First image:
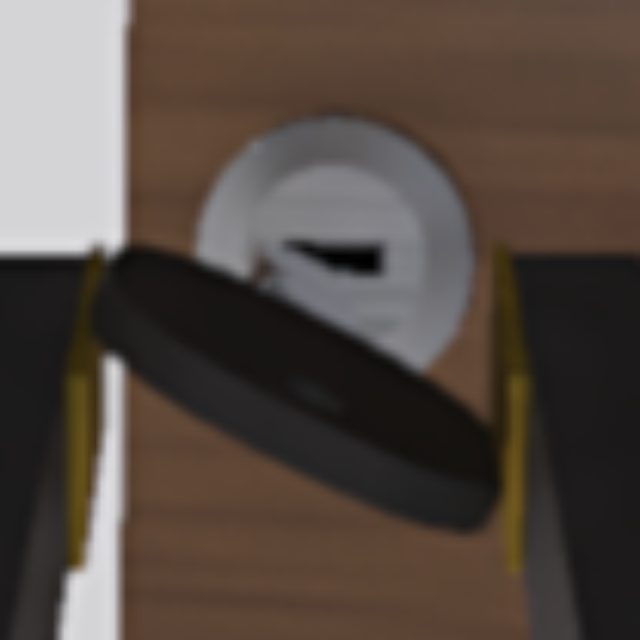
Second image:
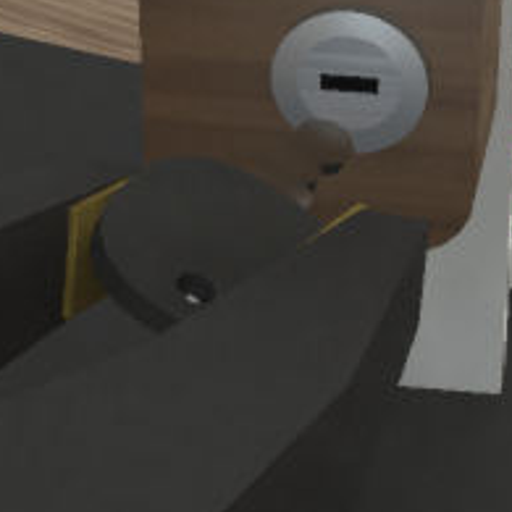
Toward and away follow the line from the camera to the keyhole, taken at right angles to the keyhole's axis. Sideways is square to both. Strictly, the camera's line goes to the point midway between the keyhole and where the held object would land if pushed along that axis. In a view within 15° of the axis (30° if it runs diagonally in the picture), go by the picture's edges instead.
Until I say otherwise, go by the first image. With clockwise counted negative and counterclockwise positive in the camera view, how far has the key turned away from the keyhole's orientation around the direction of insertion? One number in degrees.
-26.6°
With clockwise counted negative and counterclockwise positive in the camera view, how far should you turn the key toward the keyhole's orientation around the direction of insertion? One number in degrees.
+26.6°
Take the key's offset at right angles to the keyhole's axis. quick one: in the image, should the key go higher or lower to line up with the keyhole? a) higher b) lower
b
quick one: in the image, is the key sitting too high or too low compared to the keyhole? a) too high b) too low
a
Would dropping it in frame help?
Yes
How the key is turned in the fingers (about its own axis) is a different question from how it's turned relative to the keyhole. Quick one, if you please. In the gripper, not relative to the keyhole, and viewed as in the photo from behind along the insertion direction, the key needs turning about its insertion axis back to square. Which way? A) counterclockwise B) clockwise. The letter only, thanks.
A
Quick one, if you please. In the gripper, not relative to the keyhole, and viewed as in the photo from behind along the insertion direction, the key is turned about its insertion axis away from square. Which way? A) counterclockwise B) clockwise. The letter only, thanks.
B
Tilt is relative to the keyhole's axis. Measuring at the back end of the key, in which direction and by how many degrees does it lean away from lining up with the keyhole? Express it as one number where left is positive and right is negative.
-10.9°
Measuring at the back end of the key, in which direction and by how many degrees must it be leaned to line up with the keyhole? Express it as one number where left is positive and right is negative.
+10.9°
